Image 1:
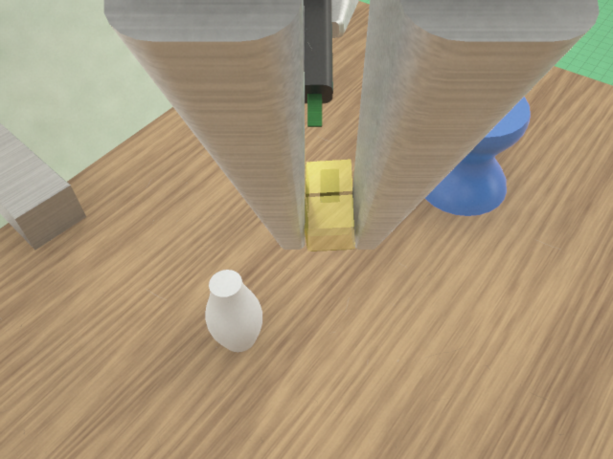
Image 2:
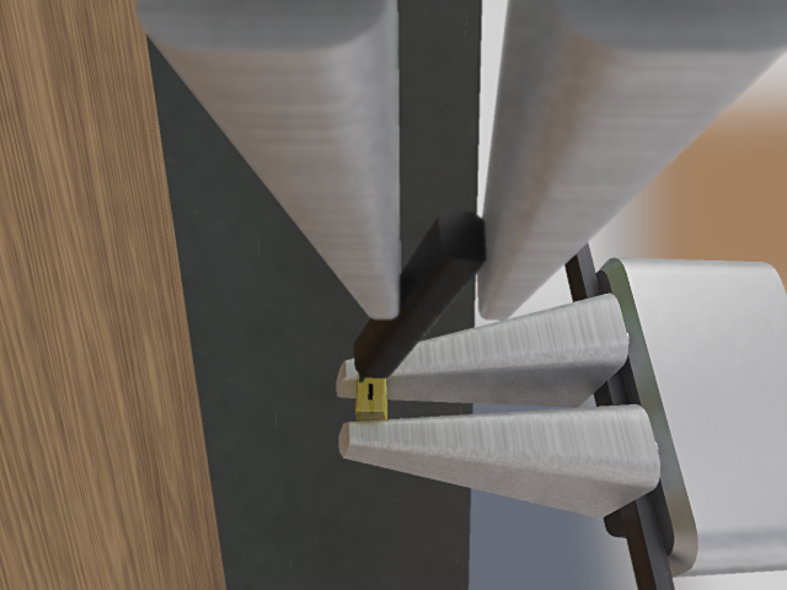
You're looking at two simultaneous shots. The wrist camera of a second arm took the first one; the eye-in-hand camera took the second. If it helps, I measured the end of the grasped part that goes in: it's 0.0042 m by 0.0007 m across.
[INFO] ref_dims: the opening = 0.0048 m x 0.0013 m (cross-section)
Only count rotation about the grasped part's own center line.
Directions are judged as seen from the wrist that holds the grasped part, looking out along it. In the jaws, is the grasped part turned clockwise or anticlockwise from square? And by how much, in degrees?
6° anticlockwise

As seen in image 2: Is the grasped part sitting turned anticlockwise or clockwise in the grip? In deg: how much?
6° anticlockwise

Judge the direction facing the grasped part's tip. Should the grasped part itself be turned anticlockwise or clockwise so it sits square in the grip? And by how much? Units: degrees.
6° anticlockwise
